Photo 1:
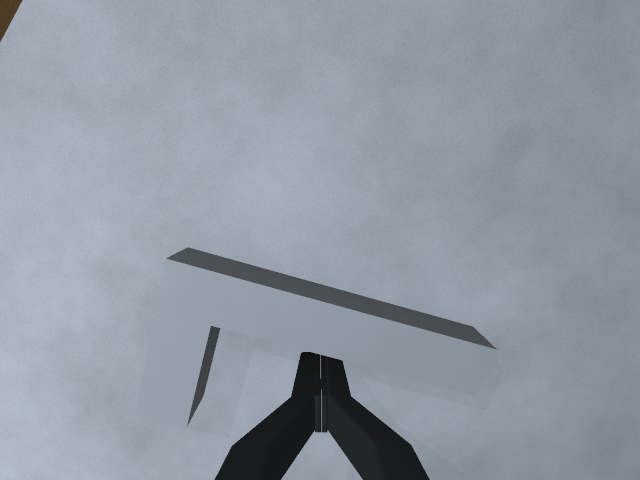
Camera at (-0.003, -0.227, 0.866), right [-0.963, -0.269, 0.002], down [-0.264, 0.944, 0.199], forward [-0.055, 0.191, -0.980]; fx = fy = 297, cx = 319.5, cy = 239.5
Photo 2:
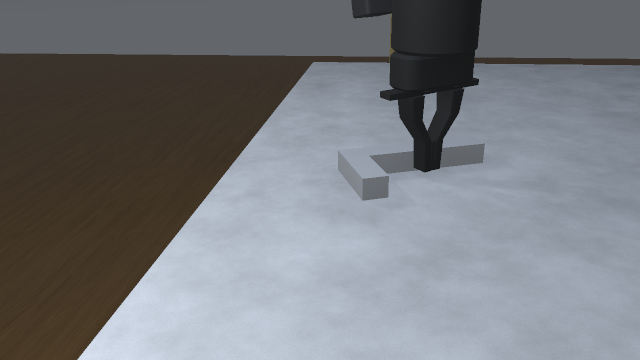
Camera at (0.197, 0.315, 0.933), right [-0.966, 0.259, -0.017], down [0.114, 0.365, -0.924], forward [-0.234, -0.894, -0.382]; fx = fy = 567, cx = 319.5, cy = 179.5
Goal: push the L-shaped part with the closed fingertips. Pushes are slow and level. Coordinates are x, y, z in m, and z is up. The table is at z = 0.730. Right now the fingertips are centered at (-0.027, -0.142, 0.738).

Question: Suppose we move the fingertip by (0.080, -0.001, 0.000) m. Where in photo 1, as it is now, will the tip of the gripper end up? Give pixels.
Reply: (157, 324)

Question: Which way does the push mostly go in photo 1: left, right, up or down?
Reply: left

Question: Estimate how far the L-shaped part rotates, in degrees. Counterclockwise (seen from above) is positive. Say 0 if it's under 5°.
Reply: -7

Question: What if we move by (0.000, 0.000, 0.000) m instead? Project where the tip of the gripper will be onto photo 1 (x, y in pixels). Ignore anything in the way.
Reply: (320, 367)
